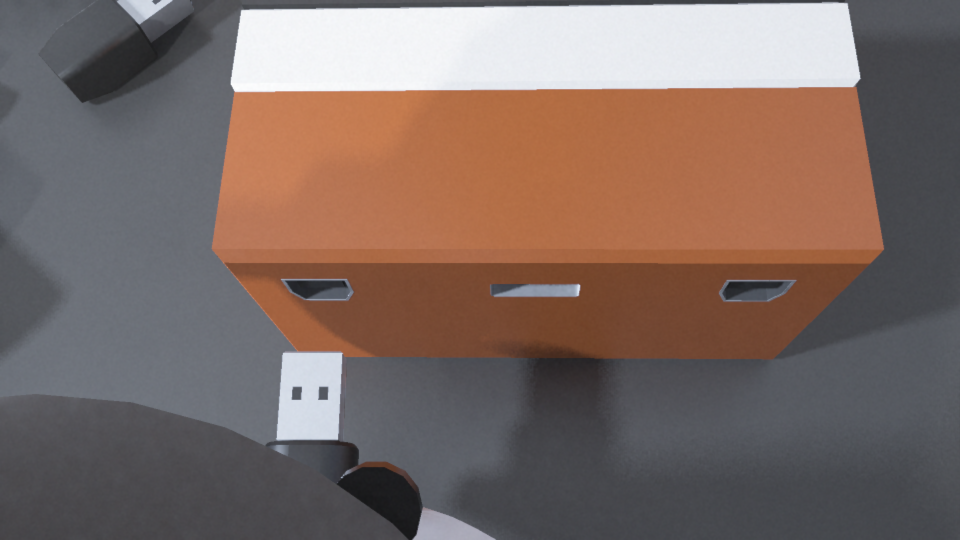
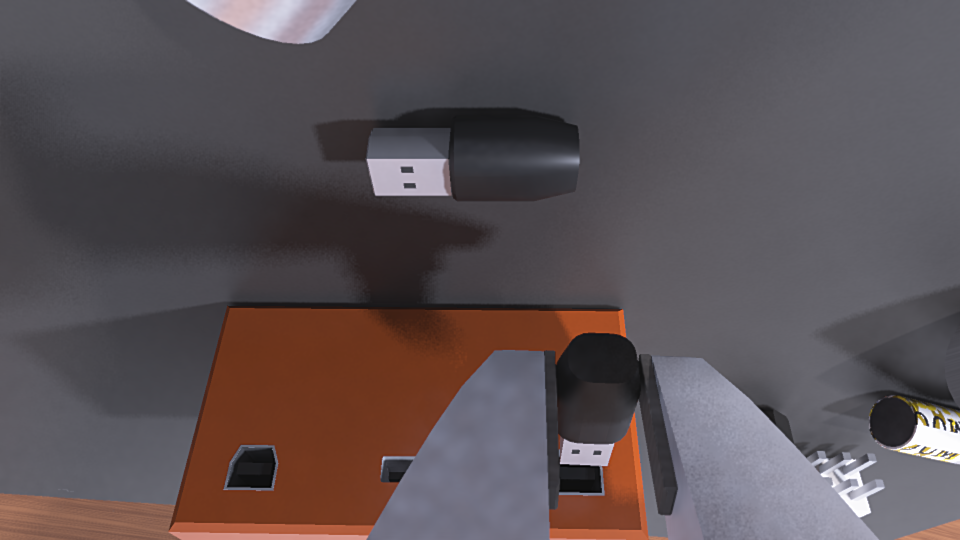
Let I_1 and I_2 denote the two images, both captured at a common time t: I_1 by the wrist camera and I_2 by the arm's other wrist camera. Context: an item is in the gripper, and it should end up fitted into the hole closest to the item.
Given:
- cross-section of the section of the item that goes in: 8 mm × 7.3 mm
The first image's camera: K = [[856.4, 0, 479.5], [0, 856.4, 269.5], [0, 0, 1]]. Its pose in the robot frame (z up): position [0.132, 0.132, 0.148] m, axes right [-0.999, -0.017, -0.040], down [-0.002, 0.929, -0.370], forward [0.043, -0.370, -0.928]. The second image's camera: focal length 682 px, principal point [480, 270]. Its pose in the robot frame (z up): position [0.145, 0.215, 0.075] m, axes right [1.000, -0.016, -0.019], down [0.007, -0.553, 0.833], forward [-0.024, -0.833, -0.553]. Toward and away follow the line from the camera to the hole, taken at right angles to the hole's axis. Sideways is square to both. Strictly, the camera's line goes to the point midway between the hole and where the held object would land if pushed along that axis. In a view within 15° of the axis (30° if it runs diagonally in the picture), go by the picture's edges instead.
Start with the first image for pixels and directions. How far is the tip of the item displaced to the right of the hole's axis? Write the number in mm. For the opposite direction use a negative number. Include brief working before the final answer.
Tip at [317, 357], hole at [320, 289]
Gap along the axis ≈ 9.3 mm
Pushed straight in, it lands at [323, 294]
Its miss has a component of 3.1 px right
Scale that way ≈ 7.17 px/mm
Offset = 3.1 / 7.17 = 0.4 mm
Answer: 0.4
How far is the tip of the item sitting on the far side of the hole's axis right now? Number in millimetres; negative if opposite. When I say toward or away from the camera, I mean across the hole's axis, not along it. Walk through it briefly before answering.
The first image: tip at [317, 357], hole at [320, 289]
The second image: tip at [582, 445], hole at [577, 471]
Let g be the gap along the axis, d the offset away from the first image's camera, and s the offset to the right in the first image
s ≈ 0.4 mm
In the first image it looks 9.3 mm out along the axis: 0.94 g + 0.34 d = 9.3
In the second image it looks 4.5 mm out along the axis: 0.32 g + 0.94 d - 0.13 s = 4.5
Solving: g = 9.3 mm, d = 1.7 mm
Answer: 1.7
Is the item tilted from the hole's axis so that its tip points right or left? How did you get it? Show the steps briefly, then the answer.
Tip at [317, 357]
10 mm back along its center line: [313, 429]
If it were straight, that would be at [311, 428]
The difference has a component of 2.3 px right
At about 7.54 px/mm, that's 2.3 / 7.54 = 0.3 mm
Its tail end leans asin(0.3 / 10) = 2° that way, so its tip points left
Answer: Left
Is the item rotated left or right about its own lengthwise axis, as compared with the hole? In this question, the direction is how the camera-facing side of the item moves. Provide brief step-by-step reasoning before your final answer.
Across its tip, its midline runs from [288, 357] to [346, 357]
Matched to the hole, that would run from [289, 357] to [346, 356]
So it's rolled about 2° right
Answer: Right
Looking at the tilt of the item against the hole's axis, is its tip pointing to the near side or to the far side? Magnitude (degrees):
Near side, 4 degrees
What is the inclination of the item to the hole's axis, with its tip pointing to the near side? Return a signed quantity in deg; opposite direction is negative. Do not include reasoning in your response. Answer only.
4
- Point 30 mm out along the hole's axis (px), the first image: [300, 509]
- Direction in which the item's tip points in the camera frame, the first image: [0.00, -0.95, 0.31]
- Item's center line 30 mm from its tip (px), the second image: [602, 358]
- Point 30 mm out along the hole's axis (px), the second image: [599, 409]
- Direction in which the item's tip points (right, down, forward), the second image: [0.03, 0.61, 0.79]
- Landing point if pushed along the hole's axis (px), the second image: [577, 462]
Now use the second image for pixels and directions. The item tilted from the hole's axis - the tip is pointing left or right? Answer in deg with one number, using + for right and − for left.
2
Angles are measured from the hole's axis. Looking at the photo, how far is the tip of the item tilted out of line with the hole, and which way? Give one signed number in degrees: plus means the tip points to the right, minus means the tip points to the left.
2°
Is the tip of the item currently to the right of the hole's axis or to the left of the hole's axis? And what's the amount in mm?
Left, 0.7 mm
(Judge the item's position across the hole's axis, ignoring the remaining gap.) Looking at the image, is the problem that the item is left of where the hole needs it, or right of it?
It's left of it.
